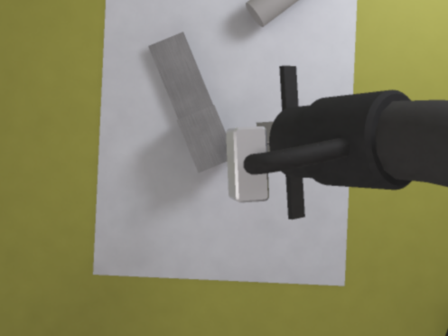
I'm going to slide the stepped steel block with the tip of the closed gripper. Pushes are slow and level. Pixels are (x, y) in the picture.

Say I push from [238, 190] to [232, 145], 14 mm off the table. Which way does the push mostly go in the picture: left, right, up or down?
up

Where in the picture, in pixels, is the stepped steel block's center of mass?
[200, 123]

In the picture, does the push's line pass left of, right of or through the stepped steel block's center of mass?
Right of it

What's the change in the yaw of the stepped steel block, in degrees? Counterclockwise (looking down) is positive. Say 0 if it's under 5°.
10
